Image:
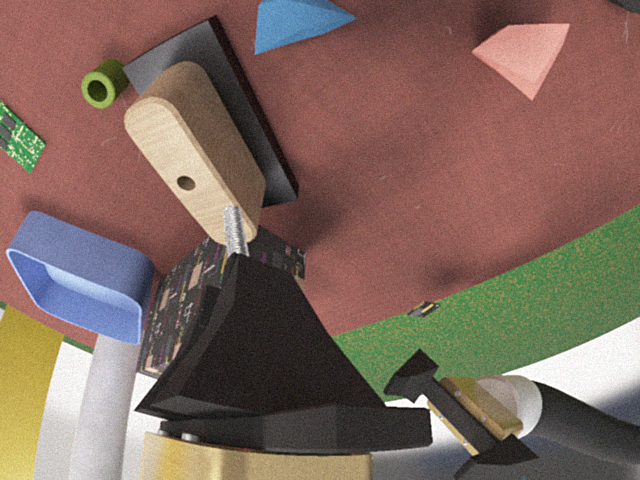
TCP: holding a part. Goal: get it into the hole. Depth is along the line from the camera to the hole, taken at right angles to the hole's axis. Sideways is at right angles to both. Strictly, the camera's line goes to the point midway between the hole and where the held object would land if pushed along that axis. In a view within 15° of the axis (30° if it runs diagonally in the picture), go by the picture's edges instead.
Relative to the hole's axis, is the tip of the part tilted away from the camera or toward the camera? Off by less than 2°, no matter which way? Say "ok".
away

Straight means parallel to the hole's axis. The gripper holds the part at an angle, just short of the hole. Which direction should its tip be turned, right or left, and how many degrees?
Right, 13.9 degrees

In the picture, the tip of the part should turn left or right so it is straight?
right

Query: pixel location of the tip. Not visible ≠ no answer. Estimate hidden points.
[231, 212]

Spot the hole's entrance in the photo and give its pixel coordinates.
[186, 183]

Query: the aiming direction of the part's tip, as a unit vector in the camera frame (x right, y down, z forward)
[-0.28, -0.72, 0.64]

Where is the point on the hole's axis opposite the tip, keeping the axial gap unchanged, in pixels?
[178, 202]

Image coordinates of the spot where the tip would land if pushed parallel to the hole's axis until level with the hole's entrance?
[237, 193]

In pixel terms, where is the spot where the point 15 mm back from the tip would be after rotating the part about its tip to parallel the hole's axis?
[224, 241]

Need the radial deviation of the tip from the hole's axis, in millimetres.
23.1 mm
